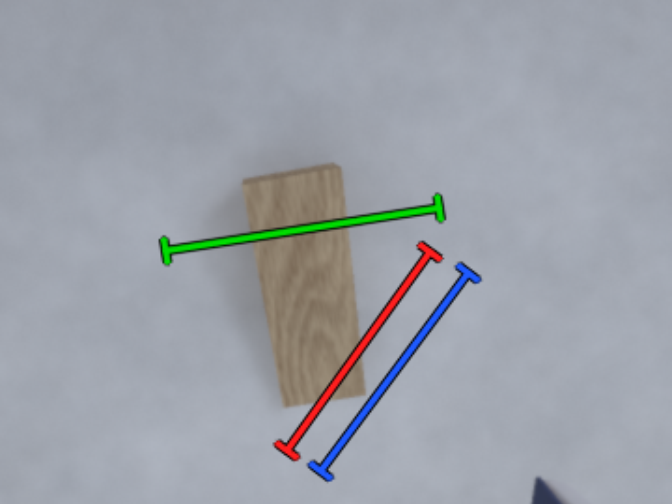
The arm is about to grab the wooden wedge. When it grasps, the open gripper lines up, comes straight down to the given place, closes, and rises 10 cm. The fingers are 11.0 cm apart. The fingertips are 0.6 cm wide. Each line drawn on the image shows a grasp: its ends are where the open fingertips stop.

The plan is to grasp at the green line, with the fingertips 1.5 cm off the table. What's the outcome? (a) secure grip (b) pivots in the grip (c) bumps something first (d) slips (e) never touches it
a
